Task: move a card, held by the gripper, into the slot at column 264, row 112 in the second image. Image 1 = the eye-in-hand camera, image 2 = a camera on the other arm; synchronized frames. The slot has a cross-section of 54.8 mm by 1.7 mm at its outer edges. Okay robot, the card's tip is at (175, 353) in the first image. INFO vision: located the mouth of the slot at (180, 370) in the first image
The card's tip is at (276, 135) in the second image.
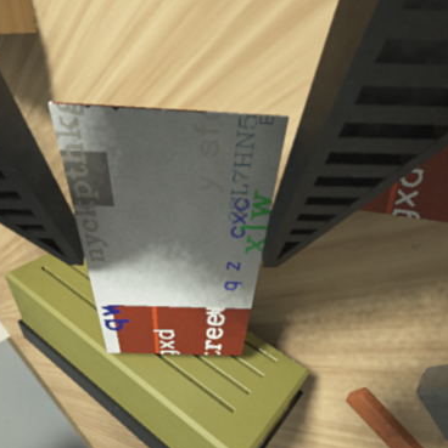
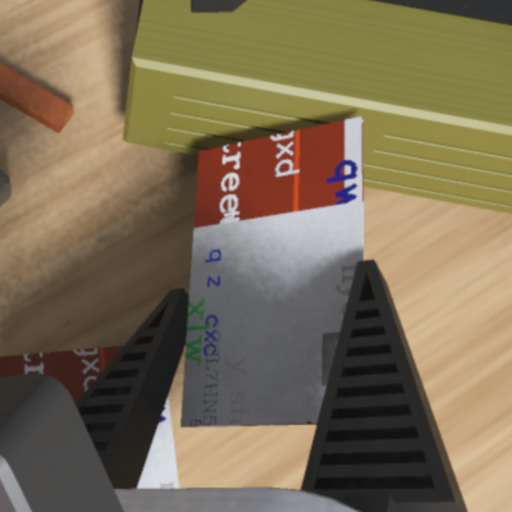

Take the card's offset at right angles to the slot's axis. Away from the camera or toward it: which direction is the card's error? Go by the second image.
Away from the camera.
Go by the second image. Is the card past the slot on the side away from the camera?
Yes
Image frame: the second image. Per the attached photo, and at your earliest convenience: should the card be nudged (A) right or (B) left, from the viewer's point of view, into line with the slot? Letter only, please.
B
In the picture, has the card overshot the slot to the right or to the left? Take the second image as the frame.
It has overshot to the right.
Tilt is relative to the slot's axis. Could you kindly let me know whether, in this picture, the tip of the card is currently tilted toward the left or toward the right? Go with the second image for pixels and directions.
The tip is tilted toward the left.
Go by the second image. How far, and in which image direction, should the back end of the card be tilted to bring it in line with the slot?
5° to the left
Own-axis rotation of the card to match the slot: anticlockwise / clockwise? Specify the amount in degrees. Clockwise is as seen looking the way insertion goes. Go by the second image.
39° clockwise
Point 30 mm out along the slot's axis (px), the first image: (185, 322)
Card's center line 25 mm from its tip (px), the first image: (174, 308)
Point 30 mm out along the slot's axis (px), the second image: (252, 203)
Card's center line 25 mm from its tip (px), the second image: (274, 212)
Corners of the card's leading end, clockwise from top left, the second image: (202, 150), (356, 116), (358, 118), (204, 151)
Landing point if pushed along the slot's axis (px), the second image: (278, 118)
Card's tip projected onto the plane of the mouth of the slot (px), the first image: (174, 361)
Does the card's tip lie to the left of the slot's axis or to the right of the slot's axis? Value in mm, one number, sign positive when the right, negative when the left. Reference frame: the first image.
-2.7
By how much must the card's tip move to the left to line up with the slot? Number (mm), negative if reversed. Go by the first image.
-2.7
